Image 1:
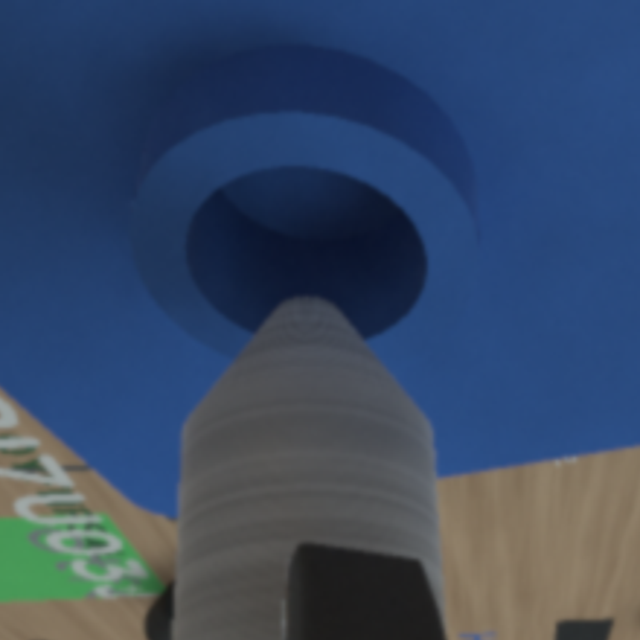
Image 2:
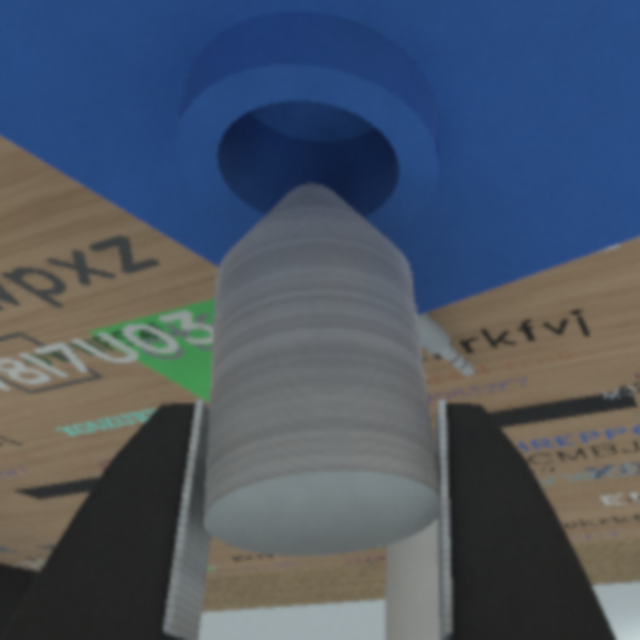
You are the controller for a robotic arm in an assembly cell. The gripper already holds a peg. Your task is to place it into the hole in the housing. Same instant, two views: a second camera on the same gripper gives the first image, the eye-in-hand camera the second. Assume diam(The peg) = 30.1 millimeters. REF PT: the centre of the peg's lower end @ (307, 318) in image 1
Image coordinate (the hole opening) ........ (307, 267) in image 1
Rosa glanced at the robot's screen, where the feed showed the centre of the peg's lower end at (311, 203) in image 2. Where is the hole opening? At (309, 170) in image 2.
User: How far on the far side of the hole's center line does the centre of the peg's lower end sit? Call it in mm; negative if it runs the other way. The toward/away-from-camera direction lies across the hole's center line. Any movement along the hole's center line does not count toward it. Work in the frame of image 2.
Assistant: -0.7

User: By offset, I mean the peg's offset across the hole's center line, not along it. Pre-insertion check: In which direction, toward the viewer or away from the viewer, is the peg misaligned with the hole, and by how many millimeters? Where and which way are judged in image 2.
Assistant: Toward the viewer, 0.7 mm

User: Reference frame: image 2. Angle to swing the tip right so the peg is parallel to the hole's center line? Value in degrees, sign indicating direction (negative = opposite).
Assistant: 4.8

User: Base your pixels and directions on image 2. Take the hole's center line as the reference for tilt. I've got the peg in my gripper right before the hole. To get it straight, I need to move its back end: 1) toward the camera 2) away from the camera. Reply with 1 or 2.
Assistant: 2

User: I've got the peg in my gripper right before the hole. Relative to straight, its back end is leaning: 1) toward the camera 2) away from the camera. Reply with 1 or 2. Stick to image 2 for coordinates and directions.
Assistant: 1
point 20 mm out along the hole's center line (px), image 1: (299, 389)
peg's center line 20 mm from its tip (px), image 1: (309, 458)
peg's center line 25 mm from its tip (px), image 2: (317, 323)
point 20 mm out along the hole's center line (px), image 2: (302, 265)
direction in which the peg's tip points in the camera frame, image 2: [-0.10, -0.84, 0.53]
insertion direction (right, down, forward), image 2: [0.00, -0.89, 0.46]
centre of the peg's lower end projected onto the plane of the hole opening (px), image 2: (314, 167)
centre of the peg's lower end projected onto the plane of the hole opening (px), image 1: (310, 273)

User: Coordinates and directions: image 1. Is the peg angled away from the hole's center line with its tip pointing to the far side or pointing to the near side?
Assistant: near side

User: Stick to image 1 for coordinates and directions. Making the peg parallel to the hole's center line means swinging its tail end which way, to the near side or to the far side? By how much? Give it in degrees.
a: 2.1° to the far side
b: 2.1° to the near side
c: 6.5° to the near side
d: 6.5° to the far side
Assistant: c
